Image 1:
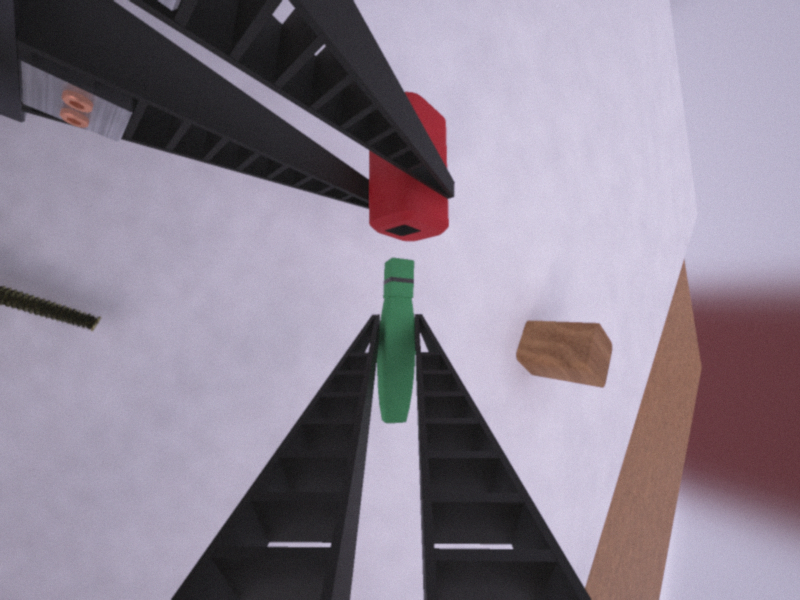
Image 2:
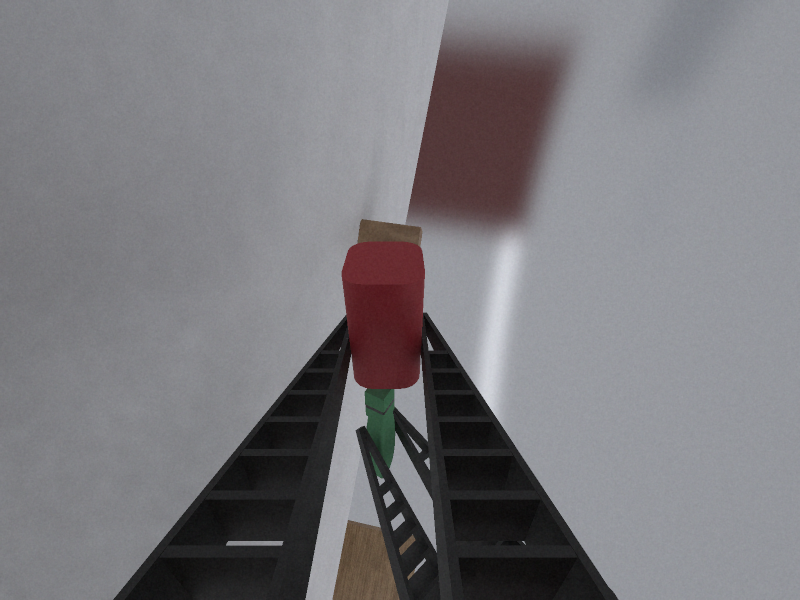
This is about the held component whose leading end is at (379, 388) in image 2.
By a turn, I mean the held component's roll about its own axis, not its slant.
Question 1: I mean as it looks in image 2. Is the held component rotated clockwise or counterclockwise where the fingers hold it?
counterclockwise
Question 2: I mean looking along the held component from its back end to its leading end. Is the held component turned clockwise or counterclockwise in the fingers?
clockwise
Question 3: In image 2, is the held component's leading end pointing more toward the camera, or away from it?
toward
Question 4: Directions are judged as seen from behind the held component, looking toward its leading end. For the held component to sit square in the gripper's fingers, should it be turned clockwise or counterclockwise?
counterclockwise
